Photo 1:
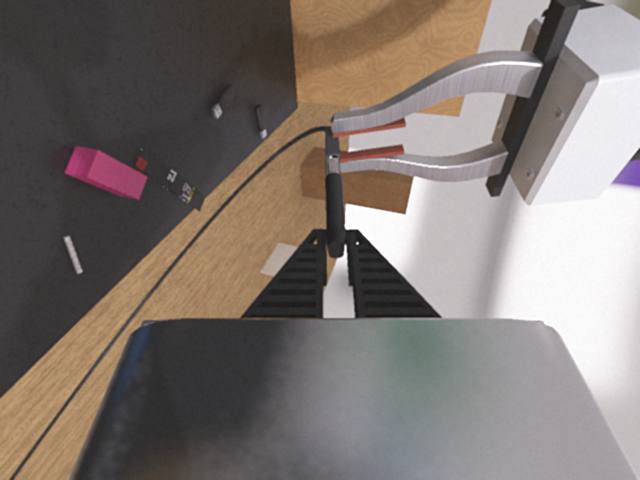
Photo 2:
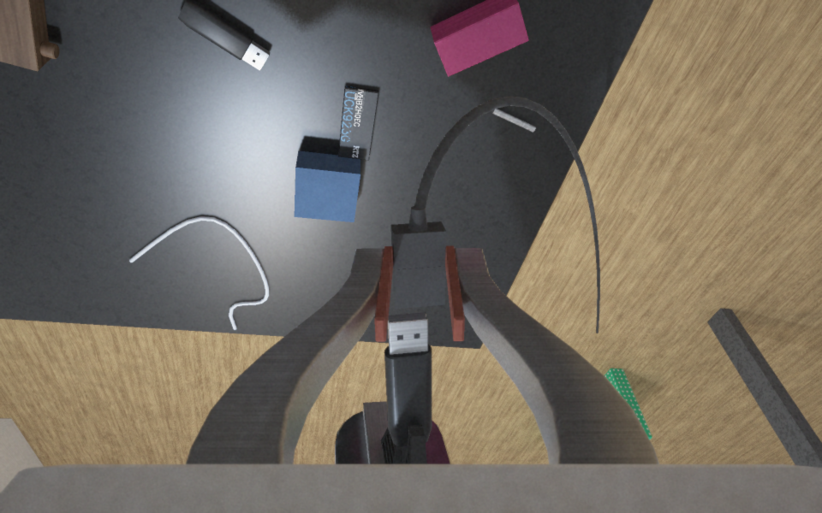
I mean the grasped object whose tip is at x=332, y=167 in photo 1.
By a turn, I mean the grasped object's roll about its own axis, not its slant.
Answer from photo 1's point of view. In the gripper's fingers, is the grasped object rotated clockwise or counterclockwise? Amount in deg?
counterclockwise, 2°
